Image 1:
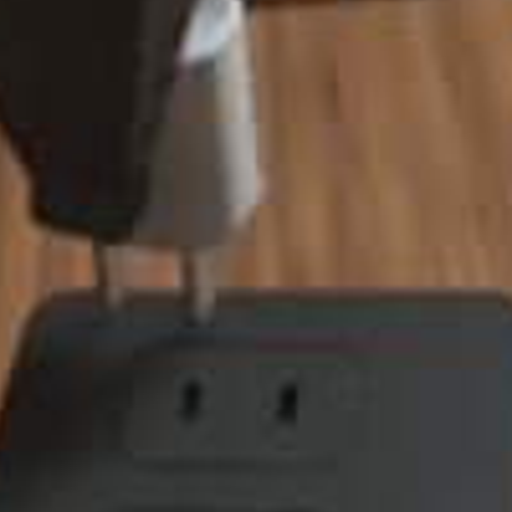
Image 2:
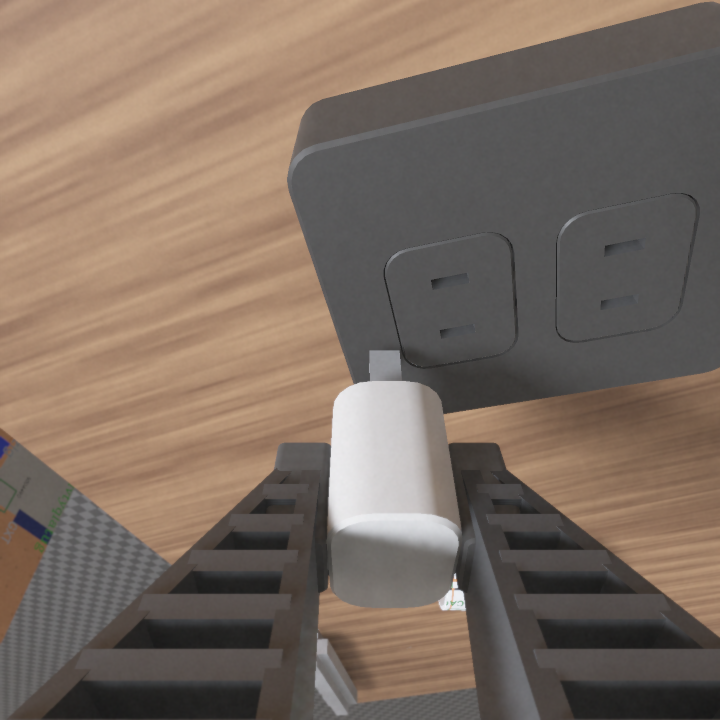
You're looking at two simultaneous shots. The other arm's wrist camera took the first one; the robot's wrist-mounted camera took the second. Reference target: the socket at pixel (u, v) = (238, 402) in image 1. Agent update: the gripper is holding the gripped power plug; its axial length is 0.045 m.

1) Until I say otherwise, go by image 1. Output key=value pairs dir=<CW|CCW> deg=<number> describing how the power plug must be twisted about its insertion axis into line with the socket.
dir=CCW deg=13
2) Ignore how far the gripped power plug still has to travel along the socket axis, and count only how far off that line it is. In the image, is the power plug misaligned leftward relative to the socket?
Yes
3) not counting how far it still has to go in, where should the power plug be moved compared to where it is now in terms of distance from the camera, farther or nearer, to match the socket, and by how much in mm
nearer, 19.5 mm
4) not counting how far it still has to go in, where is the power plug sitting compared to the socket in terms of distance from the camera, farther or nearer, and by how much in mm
farther, 19.5 mm
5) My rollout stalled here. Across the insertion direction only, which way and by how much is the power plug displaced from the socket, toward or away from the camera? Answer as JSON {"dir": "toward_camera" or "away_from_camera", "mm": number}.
{"dir": "away_from_camera", "mm": 19.5}
